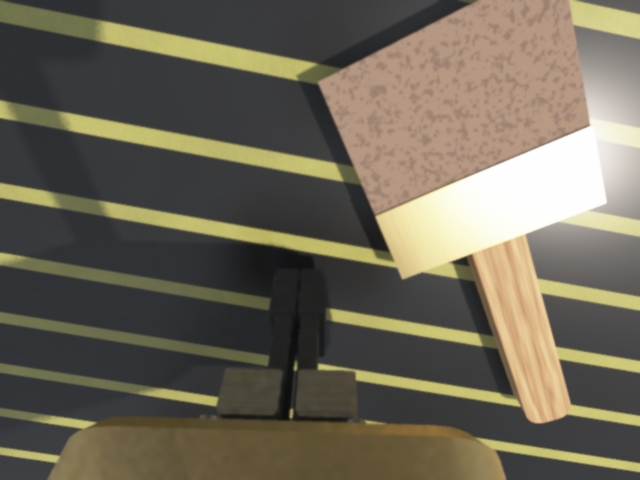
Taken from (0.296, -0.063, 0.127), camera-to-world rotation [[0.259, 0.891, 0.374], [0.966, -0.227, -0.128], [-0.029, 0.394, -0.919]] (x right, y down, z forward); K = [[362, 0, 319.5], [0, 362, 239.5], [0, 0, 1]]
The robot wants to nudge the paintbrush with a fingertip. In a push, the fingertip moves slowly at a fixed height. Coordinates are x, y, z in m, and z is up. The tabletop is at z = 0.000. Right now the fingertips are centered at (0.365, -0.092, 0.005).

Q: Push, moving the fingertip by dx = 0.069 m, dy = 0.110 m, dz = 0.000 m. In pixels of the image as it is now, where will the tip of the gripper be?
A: (597, 374)

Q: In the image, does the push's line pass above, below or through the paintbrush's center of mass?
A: Below it

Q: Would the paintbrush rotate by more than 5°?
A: Yes

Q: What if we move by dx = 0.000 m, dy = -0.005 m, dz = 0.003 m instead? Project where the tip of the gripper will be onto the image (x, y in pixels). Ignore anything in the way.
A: (289, 299)
